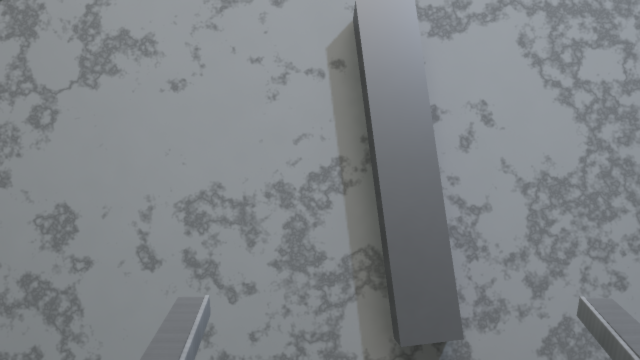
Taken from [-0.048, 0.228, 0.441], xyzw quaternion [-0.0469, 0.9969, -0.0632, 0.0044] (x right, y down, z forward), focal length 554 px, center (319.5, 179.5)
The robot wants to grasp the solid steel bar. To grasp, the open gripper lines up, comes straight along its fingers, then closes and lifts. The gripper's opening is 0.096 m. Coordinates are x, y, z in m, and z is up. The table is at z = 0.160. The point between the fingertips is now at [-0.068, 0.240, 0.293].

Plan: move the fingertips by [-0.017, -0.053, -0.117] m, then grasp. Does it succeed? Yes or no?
Yes

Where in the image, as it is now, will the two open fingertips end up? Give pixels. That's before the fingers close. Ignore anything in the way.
[306, 173] and [505, 174]

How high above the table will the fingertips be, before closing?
0.016 m

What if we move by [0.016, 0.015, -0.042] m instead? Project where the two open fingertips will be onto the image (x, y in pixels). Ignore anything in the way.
[183, 334] and [471, 335]

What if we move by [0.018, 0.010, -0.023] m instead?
[163, 324] and [483, 325]

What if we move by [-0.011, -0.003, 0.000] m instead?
[253, 295] and [620, 296]

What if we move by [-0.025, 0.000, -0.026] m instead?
[308, 304] and [620, 305]

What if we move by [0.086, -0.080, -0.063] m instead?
[49, 62] and [293, 62]
